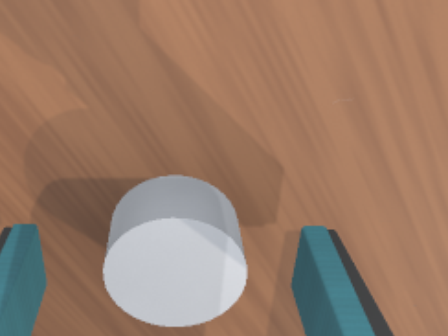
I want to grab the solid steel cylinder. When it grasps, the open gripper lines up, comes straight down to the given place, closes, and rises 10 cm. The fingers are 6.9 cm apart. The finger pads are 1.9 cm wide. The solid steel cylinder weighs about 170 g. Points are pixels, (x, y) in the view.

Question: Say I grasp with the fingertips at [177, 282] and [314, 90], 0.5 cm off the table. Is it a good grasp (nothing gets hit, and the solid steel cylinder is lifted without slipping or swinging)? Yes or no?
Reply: No
